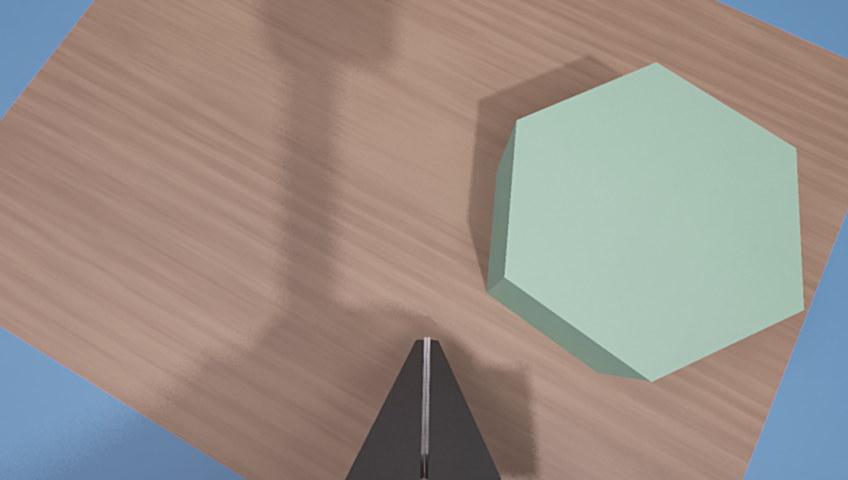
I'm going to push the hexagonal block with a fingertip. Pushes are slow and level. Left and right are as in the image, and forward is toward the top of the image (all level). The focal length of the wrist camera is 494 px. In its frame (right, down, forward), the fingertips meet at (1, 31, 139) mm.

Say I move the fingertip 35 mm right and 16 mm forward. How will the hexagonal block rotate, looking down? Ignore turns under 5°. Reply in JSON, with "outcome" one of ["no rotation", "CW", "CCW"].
{"outcome": "no rotation"}
